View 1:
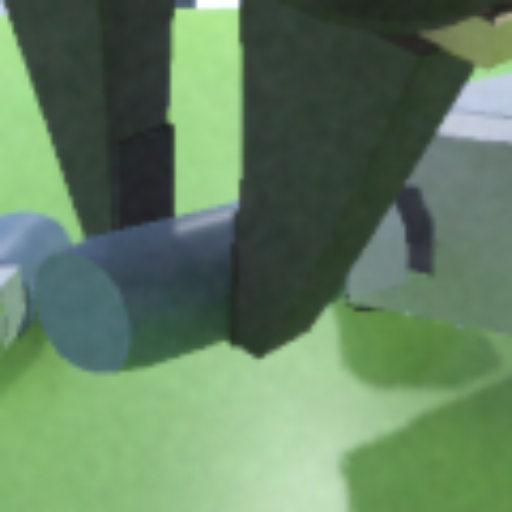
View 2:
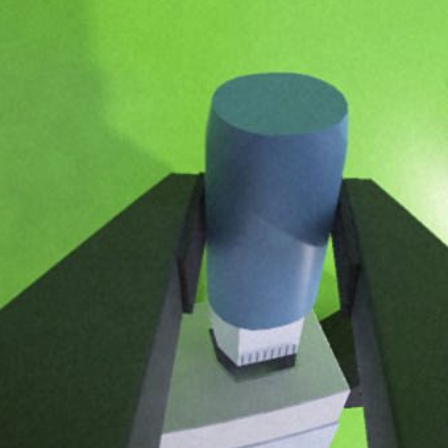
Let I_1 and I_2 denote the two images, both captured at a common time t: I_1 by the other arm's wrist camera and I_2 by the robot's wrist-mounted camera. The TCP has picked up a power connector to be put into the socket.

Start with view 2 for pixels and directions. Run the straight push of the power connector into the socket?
Yes. It's lined up and straight, so guide it straight in.
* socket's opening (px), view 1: (389, 225)
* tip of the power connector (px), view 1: (364, 231)
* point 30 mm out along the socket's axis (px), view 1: (255, 264)
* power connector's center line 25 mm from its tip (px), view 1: (250, 264)
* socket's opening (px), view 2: (256, 347)
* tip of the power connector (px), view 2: (257, 333)
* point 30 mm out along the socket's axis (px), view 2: (264, 256)
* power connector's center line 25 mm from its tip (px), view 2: (265, 253)
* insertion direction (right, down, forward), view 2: [-0.08, 0.83, 0.55]
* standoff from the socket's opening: 5.9 mm
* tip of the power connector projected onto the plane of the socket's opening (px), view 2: (256, 347)
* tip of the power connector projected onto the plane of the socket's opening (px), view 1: (389, 223)
